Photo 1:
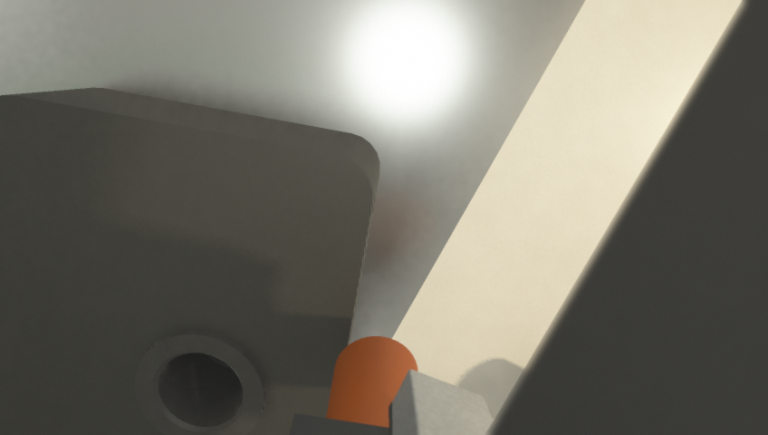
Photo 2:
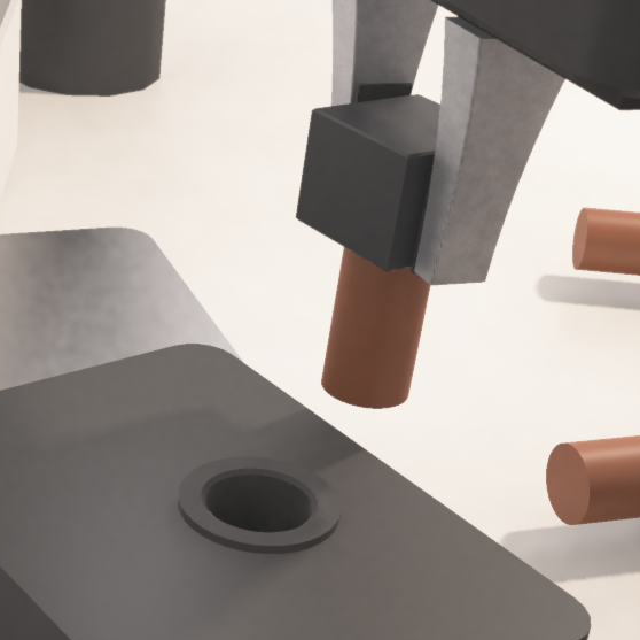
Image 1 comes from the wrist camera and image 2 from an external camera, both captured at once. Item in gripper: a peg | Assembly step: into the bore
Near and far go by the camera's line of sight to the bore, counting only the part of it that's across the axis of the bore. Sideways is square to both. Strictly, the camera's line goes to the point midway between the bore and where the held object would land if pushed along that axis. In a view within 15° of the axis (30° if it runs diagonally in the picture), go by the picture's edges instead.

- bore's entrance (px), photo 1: (199, 393)
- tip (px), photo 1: (376, 373)
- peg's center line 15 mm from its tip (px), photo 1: (374, 417)
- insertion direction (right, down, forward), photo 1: [0.04, -0.28, 0.96]
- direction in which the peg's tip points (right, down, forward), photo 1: [0.01, -0.29, 0.96]
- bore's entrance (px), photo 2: (259, 499)
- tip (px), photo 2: (364, 387)
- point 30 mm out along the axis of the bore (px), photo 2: (275, 363)
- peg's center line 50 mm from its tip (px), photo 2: (406, 164)
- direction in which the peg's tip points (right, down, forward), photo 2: [-0.08, 0.86, 0.50]
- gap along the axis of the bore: 5.6 mm
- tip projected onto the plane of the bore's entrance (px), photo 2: (361, 410)
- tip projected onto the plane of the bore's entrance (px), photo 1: (377, 359)
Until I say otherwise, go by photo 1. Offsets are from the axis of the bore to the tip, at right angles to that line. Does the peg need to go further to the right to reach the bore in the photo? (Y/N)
N
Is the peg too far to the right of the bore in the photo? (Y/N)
Y
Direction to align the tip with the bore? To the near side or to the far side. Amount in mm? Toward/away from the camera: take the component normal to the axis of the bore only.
far side, 25.3 mm
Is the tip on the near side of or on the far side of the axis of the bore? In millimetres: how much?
near side, 25.3 mm
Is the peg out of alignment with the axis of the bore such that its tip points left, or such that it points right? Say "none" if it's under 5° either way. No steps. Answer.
none
